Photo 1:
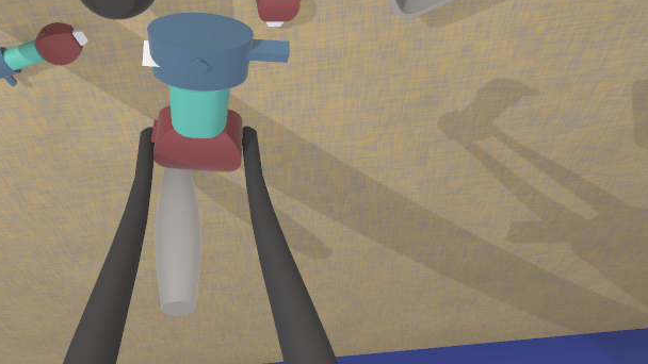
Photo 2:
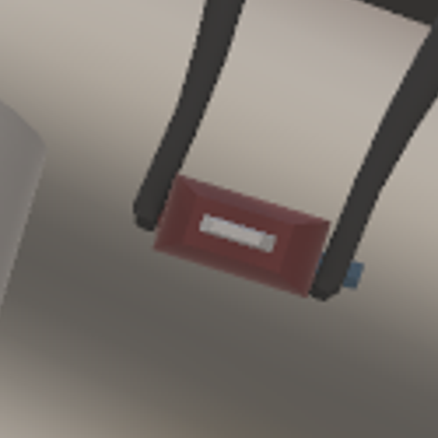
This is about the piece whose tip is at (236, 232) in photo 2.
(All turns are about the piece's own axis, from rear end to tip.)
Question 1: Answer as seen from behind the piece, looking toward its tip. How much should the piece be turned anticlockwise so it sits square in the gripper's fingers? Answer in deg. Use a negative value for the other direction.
5
